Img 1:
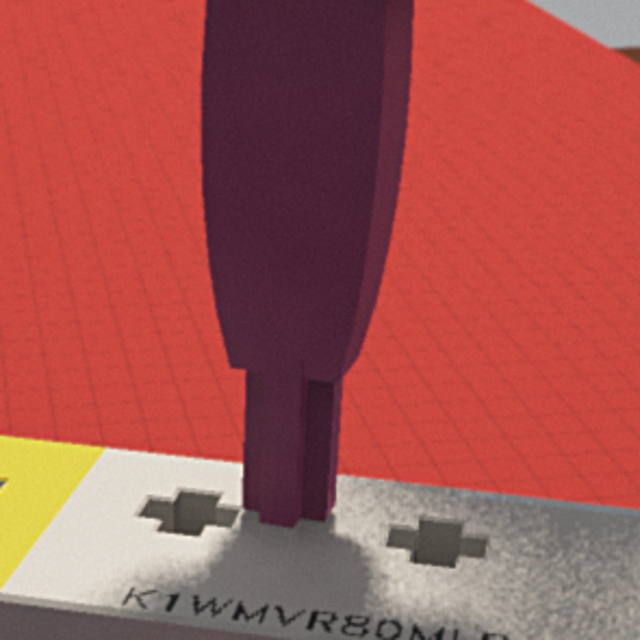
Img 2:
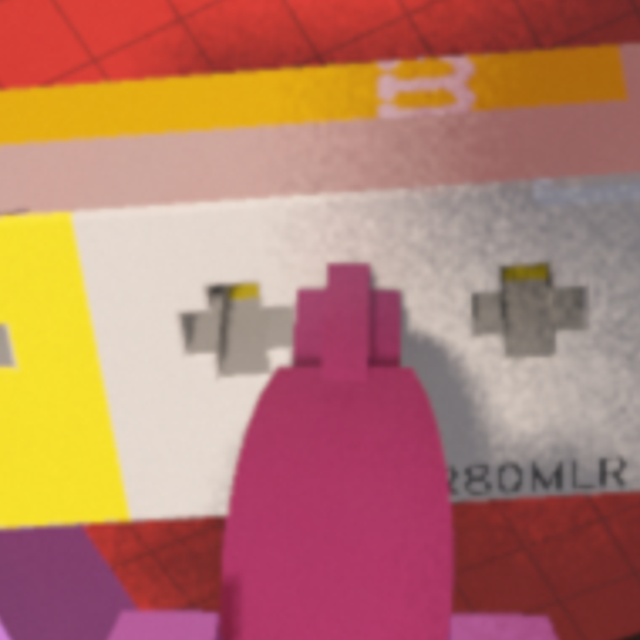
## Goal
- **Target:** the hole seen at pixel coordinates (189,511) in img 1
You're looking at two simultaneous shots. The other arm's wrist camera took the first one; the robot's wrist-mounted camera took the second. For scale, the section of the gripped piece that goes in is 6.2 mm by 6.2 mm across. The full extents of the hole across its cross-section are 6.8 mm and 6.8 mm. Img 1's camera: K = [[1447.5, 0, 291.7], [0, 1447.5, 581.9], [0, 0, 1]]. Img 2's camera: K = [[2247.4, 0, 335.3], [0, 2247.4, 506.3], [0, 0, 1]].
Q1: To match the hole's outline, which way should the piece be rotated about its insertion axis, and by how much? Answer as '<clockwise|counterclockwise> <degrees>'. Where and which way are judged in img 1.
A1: counterclockwise 5.1
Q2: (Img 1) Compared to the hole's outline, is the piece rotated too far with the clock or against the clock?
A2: with
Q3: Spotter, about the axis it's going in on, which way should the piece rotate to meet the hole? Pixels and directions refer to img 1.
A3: Counterclockwise
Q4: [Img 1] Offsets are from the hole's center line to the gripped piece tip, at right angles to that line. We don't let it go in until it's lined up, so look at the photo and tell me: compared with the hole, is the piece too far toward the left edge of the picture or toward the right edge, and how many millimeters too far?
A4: Toward the right edge, 7 mm
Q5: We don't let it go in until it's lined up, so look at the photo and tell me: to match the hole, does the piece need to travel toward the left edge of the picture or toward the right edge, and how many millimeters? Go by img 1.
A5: Toward the left edge, 7 mm
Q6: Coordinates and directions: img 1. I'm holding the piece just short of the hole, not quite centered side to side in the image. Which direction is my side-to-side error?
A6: Rightward.
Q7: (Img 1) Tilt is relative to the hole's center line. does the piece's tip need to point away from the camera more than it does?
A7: yes
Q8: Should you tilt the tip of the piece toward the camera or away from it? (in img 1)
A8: away
